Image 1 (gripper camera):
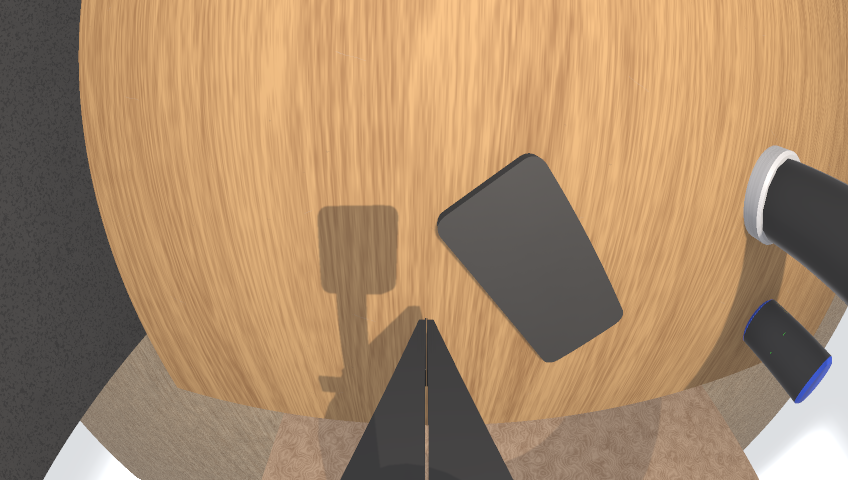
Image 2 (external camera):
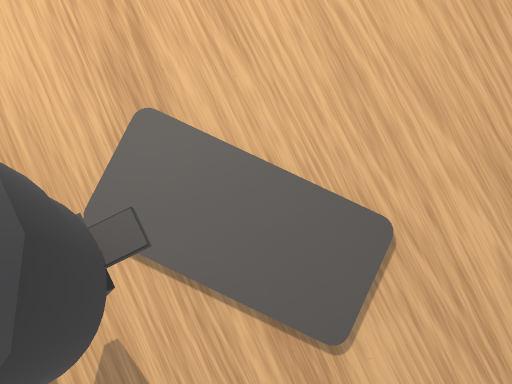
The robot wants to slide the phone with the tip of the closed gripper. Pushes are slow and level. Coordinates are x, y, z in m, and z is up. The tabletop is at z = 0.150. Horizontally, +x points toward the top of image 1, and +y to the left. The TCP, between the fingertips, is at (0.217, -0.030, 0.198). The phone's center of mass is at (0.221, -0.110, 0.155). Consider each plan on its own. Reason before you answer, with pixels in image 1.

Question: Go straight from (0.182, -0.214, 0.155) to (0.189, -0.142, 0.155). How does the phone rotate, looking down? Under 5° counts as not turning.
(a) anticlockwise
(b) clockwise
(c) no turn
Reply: Center of mass: (545, 276)
Path: (647, 311) to (576, 311)
Looking along the push, its line passes 0.028 m left of the center of mass.
Pushing on the left turns it clockwise.
Answer: b

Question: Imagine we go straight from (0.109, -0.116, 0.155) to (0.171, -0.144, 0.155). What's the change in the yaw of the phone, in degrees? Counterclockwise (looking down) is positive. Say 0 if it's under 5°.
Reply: Center of mass: (545, 276)
Path: (525, 385) to (574, 330)
Looking along the push, its line passes 0.052 m right of the center of mass.
Pushing on the right turns it counterclockwise.
Answer: 15

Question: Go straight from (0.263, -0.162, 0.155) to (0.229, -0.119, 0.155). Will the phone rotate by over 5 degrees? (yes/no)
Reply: Center of mass: (545, 276)
Path: (625, 219) to (560, 265)
Looking along the push, its line passes 0.001 m right of the center of mass.
That leaves almost no lever to turn it.
Answer: no
